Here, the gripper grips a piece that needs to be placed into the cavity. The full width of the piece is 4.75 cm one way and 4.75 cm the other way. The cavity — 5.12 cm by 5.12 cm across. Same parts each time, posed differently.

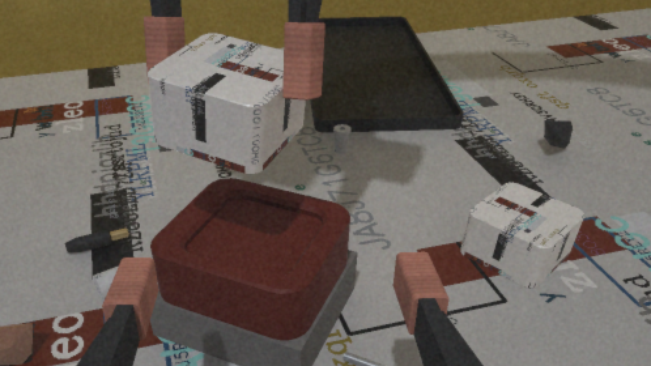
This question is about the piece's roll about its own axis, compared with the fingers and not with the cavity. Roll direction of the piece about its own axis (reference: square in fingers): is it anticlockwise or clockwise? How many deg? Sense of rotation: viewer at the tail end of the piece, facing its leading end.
0°

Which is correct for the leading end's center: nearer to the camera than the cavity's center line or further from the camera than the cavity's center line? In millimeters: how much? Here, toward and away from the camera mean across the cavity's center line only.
further, 4 mm

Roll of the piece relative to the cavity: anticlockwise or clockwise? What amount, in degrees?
0°

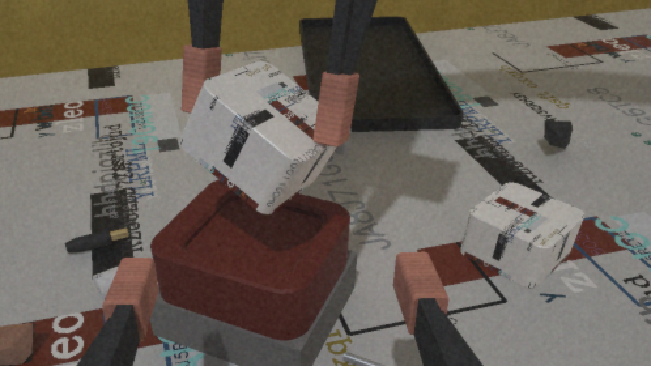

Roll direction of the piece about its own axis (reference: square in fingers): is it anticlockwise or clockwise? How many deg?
clockwise, 5°

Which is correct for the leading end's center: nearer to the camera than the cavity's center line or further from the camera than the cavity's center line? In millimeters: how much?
0 mm

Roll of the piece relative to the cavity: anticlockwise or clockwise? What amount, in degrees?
clockwise, 6°

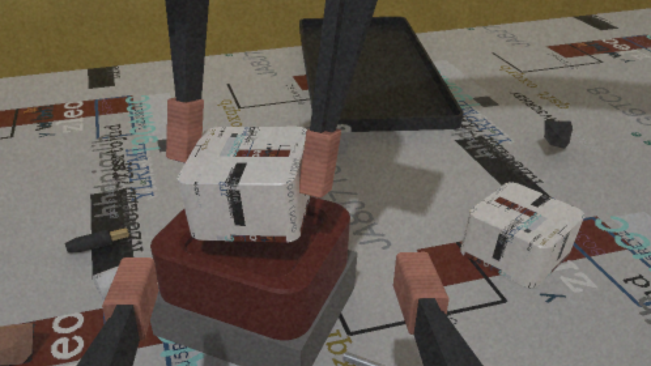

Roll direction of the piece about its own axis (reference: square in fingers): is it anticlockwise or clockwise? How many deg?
anticlockwise, 15°

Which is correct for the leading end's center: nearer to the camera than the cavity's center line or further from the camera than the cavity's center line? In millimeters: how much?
0 mm

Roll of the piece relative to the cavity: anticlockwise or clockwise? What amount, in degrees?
anticlockwise, 15°

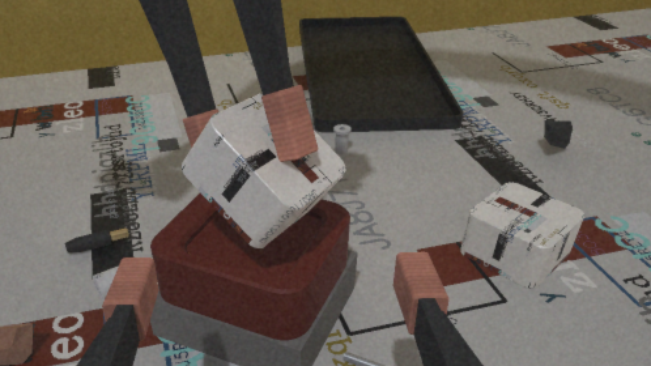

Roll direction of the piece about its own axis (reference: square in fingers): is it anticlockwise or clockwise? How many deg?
anticlockwise, 13°

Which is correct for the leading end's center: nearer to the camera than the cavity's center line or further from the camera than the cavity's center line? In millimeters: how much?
nearer, 3 mm

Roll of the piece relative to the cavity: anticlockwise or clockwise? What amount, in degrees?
clockwise, 9°

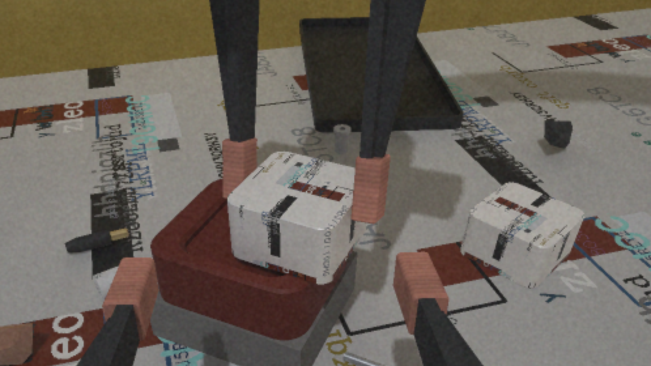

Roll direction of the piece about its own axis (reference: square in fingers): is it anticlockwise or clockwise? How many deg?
clockwise, 2°

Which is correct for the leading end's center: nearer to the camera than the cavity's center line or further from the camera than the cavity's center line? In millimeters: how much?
nearer, 9 mm

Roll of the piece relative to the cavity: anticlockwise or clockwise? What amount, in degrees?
clockwise, 2°

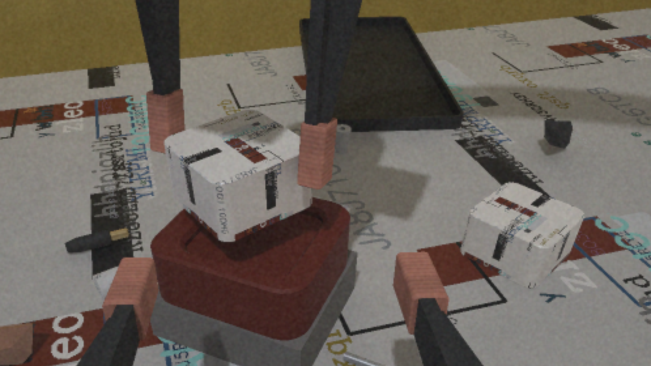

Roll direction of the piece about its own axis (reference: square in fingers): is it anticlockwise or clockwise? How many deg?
clockwise, 29°

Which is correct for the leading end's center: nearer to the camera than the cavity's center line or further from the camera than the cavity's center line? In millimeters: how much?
further, 3 mm

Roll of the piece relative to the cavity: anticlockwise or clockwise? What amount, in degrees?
clockwise, 29°
